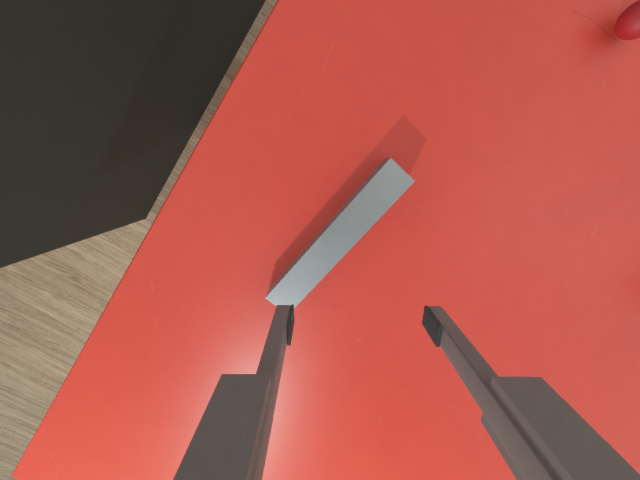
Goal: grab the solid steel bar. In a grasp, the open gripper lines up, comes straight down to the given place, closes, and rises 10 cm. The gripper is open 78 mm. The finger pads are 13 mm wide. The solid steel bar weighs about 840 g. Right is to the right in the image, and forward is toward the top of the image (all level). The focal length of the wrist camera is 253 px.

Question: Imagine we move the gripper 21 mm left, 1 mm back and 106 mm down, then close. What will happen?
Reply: It swings in the fingers, since they grip too far from its center of mass.
